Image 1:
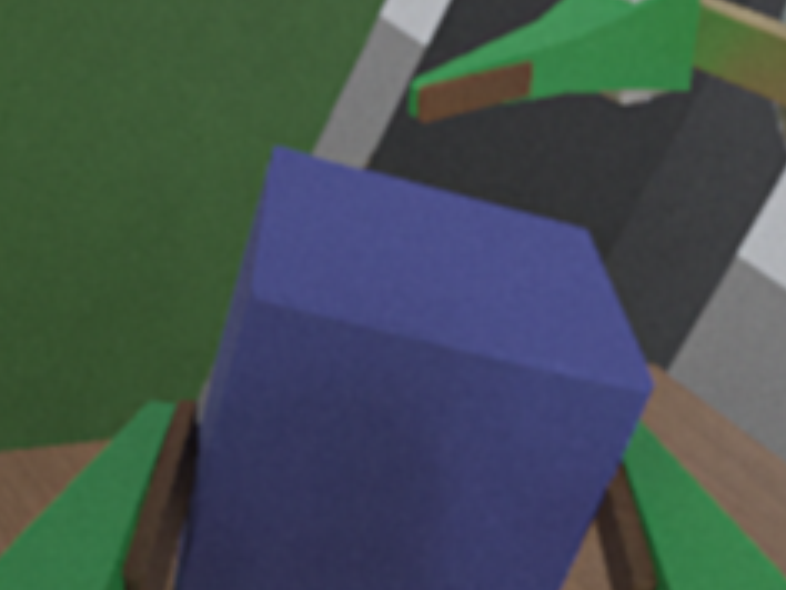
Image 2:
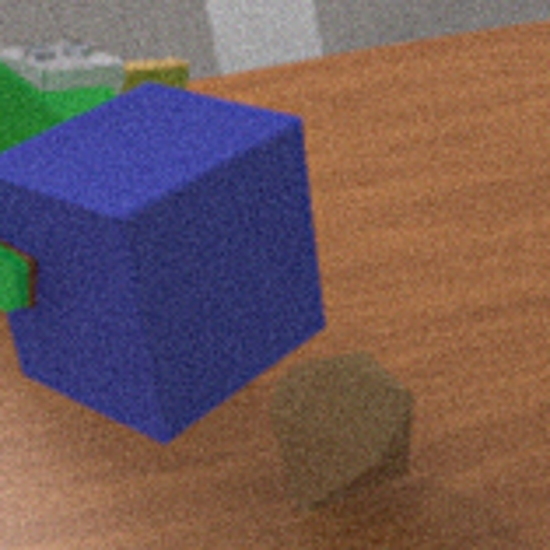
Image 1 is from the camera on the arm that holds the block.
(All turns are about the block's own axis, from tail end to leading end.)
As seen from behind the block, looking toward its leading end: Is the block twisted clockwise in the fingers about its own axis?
Yes
